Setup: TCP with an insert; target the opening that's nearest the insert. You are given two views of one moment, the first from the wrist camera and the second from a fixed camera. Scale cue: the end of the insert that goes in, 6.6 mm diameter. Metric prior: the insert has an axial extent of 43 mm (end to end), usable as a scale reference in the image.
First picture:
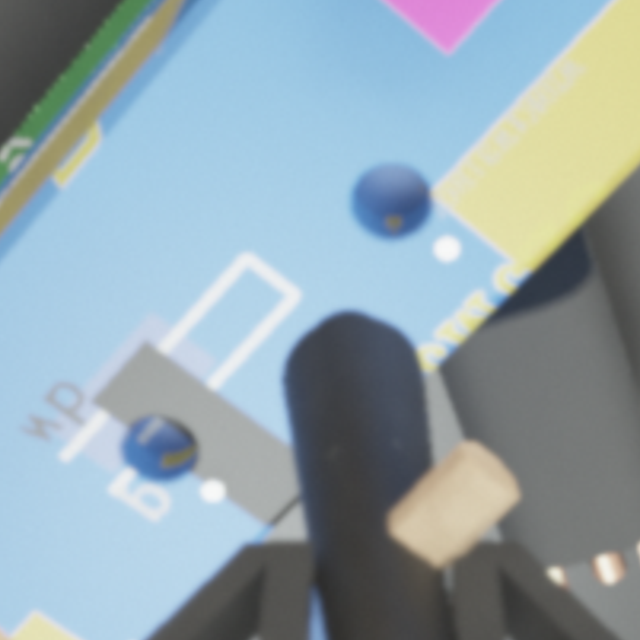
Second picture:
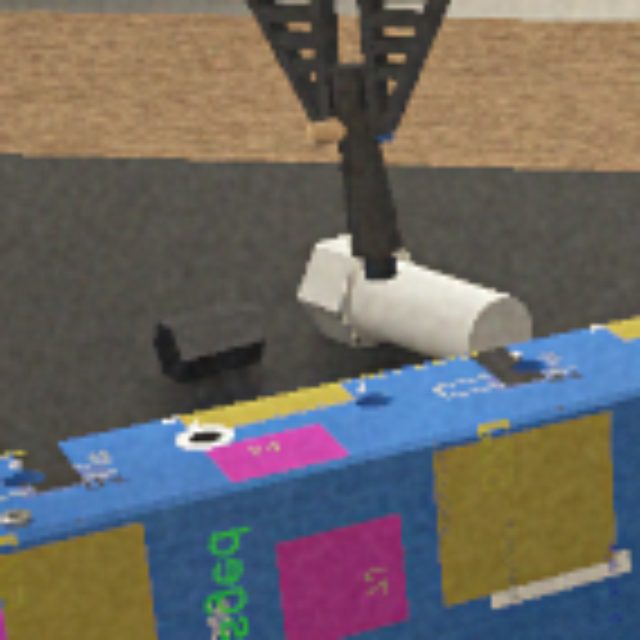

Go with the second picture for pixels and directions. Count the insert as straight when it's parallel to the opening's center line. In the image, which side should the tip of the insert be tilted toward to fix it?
Left
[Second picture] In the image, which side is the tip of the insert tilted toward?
Right
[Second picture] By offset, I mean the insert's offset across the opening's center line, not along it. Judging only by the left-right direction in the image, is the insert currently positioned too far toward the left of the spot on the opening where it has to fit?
No
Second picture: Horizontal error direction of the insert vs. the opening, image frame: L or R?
R
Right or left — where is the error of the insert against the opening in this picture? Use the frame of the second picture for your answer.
Right
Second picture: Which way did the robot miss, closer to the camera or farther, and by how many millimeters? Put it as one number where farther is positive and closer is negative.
-0.8 mm
